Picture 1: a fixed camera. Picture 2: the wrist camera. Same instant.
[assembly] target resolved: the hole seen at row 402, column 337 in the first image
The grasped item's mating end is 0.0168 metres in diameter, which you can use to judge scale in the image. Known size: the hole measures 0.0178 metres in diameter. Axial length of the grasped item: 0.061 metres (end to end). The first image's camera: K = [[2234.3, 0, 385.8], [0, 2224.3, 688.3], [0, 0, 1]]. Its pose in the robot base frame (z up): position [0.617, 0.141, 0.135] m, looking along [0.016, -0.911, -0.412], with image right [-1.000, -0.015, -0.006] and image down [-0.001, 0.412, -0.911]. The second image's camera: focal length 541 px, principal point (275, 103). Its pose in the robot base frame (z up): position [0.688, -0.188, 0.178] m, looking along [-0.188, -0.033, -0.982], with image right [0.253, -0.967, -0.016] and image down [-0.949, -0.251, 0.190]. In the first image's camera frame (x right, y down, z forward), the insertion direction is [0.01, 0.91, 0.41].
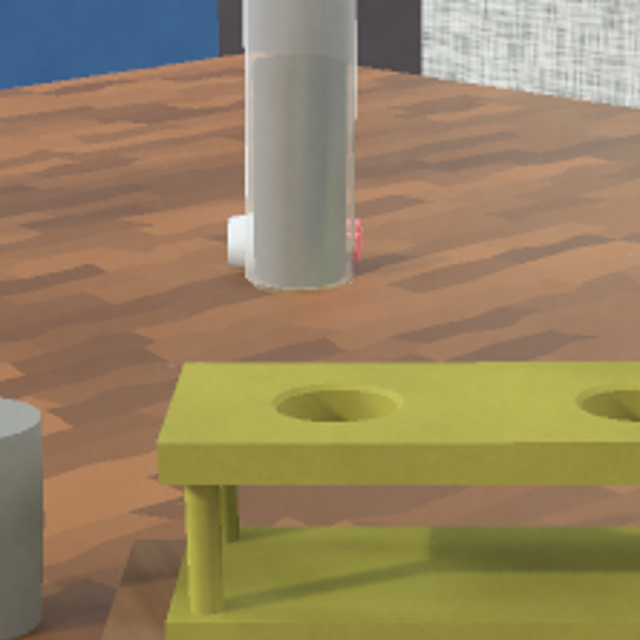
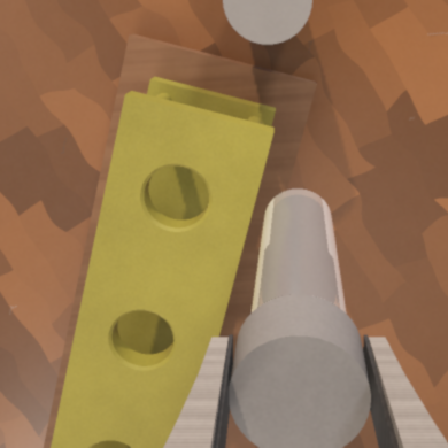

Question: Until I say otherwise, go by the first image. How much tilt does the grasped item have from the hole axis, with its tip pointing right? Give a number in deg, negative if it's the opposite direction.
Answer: -1.3
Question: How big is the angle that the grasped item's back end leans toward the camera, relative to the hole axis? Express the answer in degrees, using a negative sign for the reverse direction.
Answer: 1.0
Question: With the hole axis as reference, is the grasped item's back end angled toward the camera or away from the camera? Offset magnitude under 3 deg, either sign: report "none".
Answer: none
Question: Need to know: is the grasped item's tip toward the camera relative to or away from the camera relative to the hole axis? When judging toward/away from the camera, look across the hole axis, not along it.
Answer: Away
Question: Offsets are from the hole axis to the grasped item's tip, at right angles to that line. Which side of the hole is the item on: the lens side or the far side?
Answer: the far side
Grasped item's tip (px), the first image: (300, 282)
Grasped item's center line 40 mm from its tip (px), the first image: (300, 20)
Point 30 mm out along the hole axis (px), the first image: (334, 197)
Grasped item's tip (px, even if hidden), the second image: (298, 218)
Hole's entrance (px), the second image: (176, 198)
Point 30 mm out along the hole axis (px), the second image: (148, 248)
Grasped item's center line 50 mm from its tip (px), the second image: (298, 347)
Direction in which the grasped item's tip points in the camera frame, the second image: [0.04, -0.21, 0.98]
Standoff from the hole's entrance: 10 mm
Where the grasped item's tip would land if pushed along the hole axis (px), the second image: (297, 204)
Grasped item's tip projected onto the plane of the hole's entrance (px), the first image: (301, 343)
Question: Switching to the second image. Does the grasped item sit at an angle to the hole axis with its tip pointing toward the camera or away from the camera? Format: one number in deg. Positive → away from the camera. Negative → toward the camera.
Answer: -1.3
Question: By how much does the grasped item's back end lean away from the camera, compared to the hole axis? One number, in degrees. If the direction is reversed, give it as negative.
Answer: 1.3
